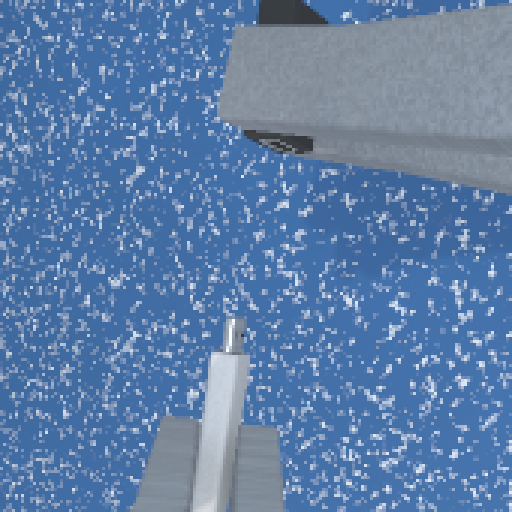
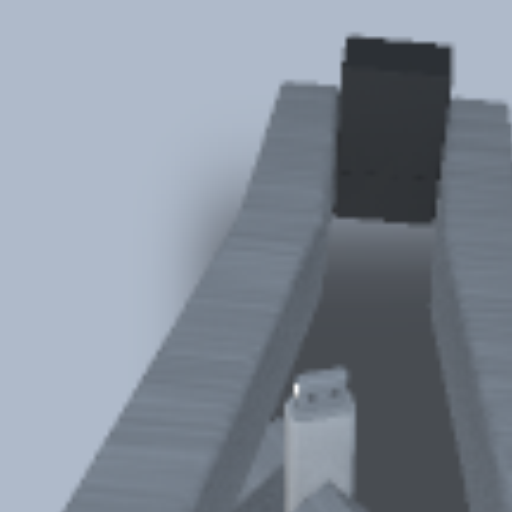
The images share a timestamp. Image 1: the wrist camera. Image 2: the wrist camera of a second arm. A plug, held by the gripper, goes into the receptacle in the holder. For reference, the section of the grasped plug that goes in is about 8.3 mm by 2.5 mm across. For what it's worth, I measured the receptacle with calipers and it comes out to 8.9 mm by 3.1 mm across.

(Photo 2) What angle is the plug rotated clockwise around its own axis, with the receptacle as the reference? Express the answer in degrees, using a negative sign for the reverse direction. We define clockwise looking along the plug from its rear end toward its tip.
18.7

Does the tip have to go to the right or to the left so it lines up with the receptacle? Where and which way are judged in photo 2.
Right

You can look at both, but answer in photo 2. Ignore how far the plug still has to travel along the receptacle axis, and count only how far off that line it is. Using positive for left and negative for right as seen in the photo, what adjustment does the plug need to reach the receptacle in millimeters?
-7.3 mm

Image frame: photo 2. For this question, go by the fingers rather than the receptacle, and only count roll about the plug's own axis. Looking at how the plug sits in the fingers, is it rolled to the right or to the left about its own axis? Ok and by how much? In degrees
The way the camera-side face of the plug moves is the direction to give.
Left, 17.2 degrees

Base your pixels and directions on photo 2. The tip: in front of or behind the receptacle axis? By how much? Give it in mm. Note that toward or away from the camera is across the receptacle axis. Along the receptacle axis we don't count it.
0.0 mm

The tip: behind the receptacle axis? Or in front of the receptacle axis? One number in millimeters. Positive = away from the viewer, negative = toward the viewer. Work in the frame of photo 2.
0.0

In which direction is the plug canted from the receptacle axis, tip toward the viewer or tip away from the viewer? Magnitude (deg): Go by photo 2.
Toward, 2.1 degrees

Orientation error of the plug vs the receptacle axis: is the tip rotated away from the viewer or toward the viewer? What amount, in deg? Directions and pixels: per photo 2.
Toward, 2.1 degrees

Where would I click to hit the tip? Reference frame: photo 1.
(236, 317)

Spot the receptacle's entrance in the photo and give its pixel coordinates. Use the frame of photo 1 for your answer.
(278, 144)

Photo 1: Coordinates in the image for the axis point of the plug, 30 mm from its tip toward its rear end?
(215, 462)

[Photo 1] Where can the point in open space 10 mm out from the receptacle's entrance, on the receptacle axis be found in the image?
(271, 197)

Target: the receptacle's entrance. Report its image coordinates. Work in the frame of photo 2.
(384, 205)

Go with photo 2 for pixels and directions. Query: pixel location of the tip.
(321, 375)

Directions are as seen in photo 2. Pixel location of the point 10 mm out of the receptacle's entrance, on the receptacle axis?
(379, 260)

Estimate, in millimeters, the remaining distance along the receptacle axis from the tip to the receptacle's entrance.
34.5 mm

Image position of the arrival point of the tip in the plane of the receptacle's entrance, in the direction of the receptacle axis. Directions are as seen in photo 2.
(332, 201)

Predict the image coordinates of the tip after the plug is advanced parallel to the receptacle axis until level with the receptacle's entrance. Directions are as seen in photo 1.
(259, 135)

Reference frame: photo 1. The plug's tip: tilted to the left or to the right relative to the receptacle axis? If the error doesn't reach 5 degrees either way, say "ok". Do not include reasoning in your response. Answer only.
ok
